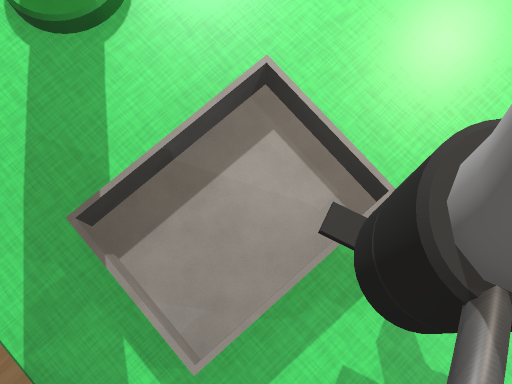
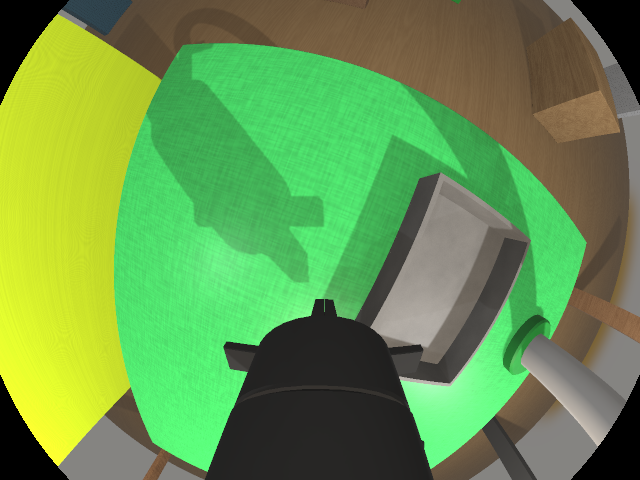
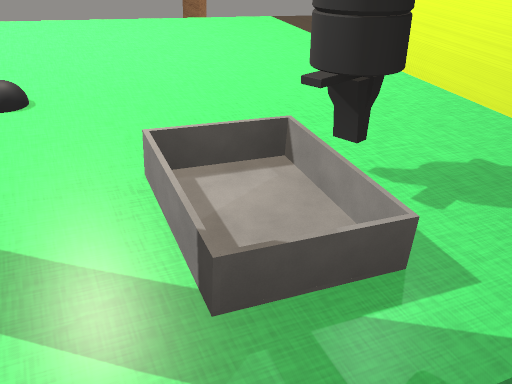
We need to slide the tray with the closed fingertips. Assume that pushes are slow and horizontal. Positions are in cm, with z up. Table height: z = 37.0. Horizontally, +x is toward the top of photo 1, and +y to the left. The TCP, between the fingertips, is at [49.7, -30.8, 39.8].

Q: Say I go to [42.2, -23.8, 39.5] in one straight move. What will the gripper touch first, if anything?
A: Nothing
